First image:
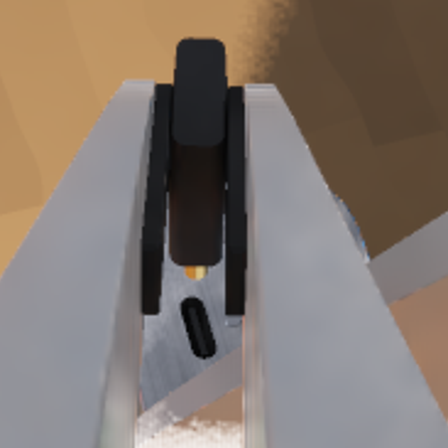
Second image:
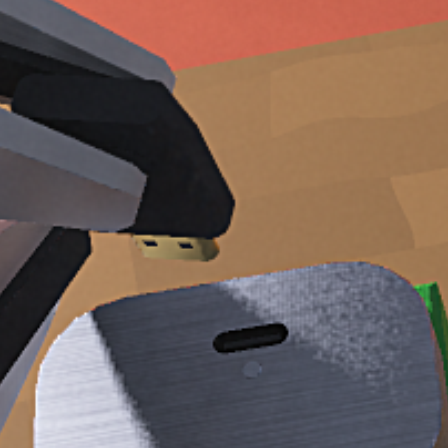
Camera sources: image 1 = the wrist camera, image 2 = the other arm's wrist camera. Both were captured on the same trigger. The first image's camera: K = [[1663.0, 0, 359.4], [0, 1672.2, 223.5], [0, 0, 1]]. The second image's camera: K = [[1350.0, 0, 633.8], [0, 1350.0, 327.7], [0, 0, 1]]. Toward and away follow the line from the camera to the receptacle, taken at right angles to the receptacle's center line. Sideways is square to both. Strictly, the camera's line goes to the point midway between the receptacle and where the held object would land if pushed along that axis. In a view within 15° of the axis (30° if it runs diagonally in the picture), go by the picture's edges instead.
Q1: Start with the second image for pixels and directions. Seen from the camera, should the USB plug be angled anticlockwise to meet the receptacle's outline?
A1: Yes
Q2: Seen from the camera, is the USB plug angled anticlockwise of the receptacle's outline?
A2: No
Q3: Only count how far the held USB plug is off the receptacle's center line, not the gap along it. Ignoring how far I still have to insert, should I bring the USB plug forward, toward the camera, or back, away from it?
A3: I should bring it forward.
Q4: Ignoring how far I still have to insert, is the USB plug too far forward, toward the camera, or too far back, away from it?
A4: It's too far back.
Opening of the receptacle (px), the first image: (198, 327)
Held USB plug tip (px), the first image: (196, 248)
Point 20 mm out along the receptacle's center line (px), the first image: (200, 226)
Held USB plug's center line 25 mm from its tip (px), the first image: (199, 95)
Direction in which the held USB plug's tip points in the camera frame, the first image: [-0.09, 0.59, 0.80]
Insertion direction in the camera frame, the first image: [-0.09, 0.59, 0.80]
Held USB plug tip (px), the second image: (181, 250)
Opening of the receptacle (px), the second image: (250, 338)
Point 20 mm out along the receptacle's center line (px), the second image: (198, 249)
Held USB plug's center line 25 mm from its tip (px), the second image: (91, 103)
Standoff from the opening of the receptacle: 19.0 mm
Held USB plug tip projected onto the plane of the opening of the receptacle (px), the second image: (232, 334)
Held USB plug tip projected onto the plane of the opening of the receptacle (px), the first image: (195, 344)
